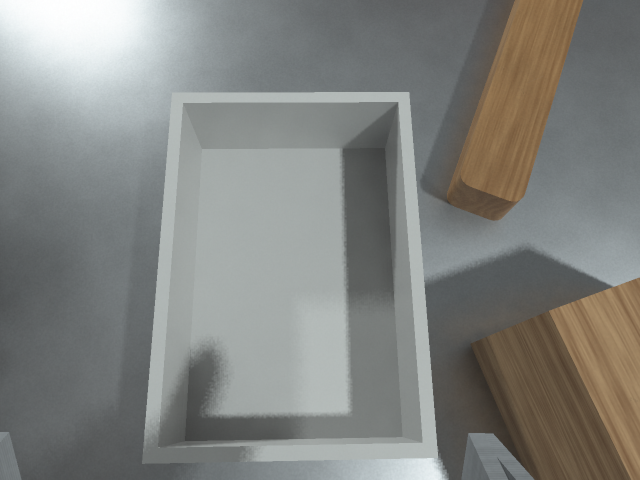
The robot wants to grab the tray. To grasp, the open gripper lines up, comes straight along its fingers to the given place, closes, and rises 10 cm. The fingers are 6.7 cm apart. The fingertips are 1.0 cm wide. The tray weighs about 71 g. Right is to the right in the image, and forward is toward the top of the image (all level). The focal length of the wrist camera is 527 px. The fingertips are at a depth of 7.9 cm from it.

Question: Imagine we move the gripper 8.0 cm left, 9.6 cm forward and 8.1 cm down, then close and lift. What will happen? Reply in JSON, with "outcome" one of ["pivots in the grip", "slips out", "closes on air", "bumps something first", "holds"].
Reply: {"outcome": "closes on air"}
